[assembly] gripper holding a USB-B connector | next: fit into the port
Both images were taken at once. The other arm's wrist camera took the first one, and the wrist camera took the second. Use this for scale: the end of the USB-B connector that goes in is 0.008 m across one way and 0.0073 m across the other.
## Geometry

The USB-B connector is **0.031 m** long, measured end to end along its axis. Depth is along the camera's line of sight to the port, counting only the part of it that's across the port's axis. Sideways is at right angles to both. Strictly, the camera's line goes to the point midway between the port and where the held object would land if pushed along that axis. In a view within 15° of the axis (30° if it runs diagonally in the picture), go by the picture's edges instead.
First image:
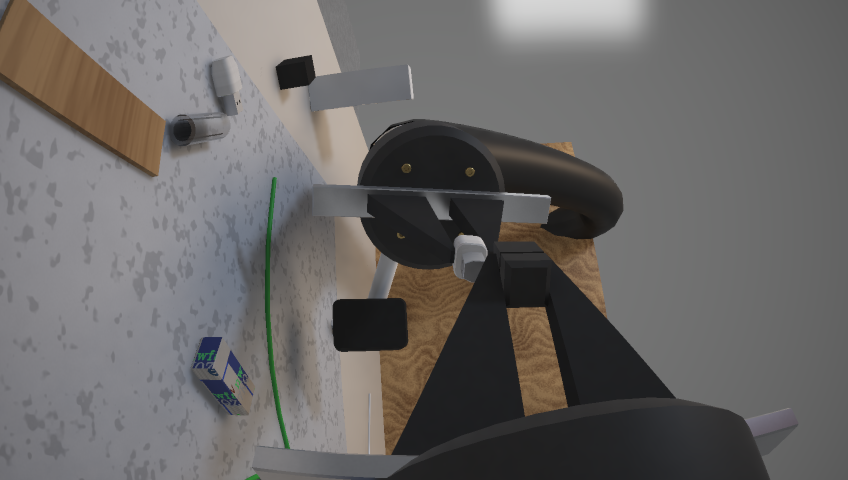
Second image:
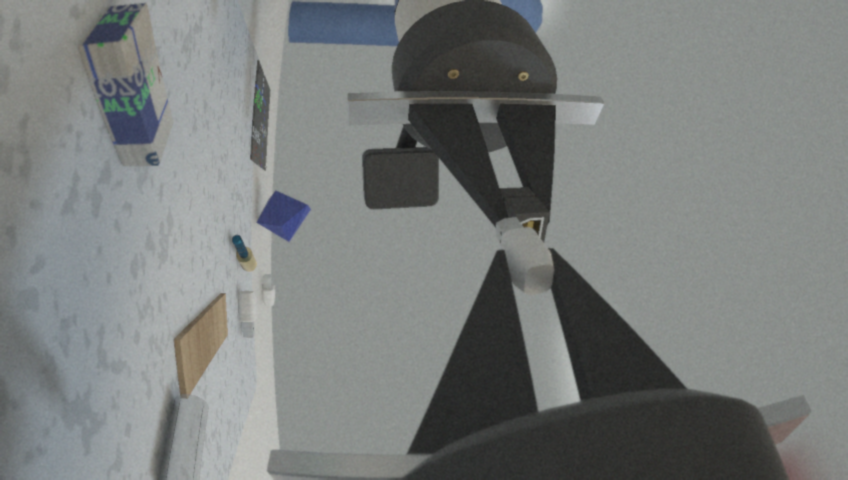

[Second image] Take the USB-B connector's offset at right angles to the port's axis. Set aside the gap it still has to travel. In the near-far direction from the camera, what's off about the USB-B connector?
It's too near the camera.
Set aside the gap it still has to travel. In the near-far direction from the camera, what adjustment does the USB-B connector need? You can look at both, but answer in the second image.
Move it farther from the camera.
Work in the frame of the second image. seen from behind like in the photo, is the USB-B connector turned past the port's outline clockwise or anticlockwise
anticlockwise
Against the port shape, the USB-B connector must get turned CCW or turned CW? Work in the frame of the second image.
CW
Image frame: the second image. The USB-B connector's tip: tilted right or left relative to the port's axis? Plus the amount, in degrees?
0°
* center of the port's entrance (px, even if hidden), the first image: (513, 262)
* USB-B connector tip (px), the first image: (474, 271)
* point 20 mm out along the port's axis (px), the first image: (503, 247)
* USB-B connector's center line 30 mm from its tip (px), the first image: (466, 249)
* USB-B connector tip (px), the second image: (505, 228)
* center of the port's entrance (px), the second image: (530, 230)
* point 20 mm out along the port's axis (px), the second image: (551, 259)
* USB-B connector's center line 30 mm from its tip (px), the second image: (537, 277)
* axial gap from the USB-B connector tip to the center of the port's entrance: 5 mm
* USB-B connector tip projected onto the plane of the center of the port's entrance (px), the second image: (500, 220)
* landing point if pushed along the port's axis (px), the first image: (475, 276)
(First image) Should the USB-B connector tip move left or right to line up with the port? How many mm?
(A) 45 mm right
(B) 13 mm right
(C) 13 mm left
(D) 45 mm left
B
